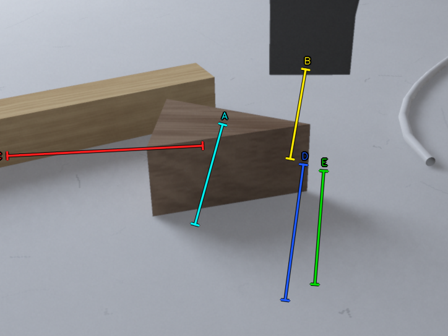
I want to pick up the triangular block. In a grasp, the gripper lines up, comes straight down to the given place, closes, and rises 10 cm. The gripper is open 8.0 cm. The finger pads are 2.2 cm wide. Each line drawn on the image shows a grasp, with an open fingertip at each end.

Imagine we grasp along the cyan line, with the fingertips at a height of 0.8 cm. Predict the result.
It's held firmly, and lifts cleanly.
